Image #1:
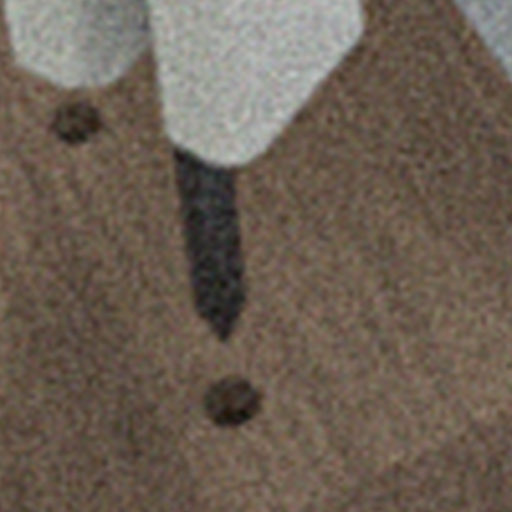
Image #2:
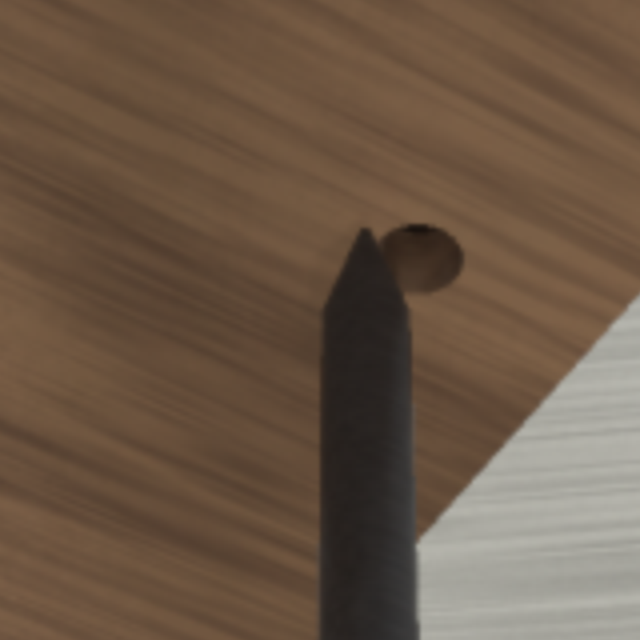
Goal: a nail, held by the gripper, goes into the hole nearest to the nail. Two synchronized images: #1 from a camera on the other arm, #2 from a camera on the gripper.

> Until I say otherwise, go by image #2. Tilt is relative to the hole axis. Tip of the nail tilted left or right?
Left
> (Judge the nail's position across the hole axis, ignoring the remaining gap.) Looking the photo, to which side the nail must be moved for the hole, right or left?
Right
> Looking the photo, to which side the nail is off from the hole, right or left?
Left
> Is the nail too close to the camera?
Yes.
